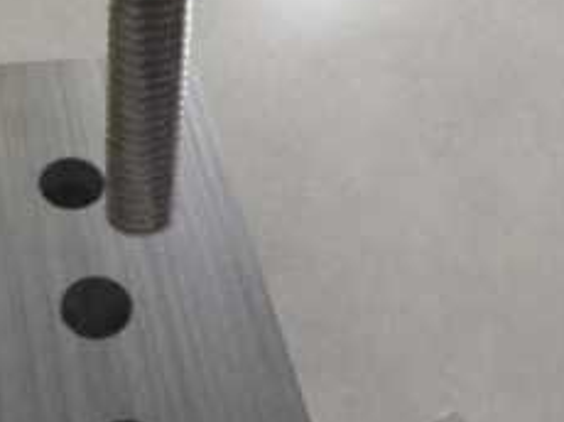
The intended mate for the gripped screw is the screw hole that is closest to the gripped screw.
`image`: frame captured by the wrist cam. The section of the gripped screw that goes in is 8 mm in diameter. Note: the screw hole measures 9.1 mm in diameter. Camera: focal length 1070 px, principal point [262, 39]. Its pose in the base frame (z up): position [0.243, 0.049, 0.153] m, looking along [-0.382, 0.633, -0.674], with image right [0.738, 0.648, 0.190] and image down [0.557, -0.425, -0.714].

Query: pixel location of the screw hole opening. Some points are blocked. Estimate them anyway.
[96, 307]
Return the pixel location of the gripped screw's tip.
[140, 214]
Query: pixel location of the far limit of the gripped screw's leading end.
[144, 189]
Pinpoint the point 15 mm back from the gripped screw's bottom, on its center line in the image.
[145, 108]
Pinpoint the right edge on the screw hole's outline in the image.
[132, 312]
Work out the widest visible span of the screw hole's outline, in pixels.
73
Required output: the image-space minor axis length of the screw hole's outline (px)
63
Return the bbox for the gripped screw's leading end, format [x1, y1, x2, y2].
[104, 189, 175, 239]
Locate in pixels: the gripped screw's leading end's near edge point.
[135, 239]
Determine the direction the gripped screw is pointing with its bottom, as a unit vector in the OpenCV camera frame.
[-0.10, 0.81, 0.58]
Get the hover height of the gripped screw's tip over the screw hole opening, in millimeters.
23.5
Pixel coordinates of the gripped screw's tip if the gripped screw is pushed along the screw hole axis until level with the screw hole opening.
[118, 328]
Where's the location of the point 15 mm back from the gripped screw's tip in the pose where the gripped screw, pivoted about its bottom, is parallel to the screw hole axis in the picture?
[157, 123]
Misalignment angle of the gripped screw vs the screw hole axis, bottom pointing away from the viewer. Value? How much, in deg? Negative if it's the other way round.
-8
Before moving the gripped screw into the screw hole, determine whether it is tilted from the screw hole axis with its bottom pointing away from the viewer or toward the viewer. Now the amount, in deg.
8 degrees toward
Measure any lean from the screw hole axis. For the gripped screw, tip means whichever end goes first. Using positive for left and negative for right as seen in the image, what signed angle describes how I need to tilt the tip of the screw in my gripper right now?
5°
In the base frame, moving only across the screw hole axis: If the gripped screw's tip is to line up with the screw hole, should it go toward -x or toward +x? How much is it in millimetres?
4.1 mm -x
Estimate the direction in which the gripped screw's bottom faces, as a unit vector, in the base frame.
[0.16, -0.04, -0.99]
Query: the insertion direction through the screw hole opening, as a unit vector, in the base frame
[0.00, 0.00, -1.00]
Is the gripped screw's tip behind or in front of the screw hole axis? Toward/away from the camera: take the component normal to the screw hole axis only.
In front
